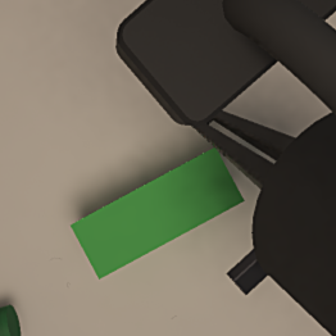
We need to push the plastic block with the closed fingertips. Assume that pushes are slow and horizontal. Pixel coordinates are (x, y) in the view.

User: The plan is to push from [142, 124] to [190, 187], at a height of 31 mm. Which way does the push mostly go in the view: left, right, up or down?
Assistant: down

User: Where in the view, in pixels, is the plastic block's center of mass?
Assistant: [156, 211]

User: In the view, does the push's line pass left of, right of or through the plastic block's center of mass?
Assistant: Right of it

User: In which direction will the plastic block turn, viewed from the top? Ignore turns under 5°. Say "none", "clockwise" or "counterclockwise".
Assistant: clockwise
